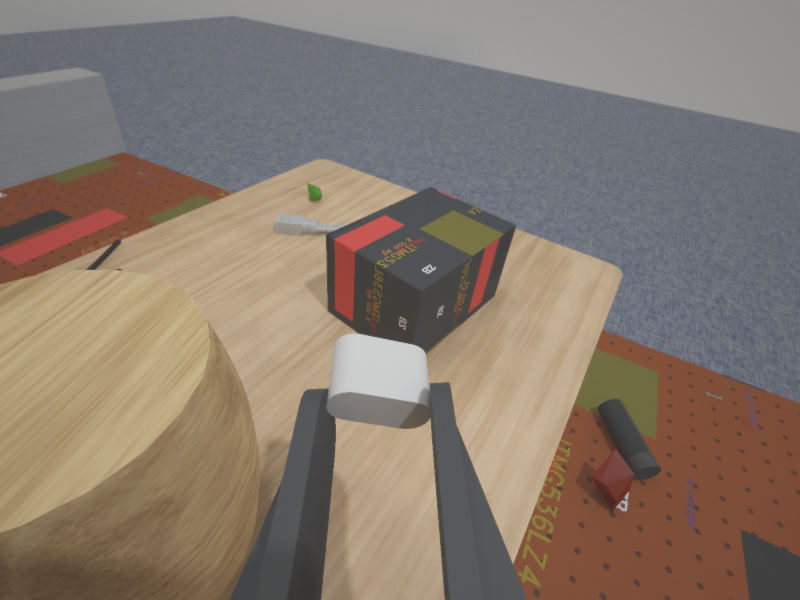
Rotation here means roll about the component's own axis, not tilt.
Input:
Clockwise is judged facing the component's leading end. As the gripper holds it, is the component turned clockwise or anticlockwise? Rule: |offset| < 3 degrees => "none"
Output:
anticlockwise
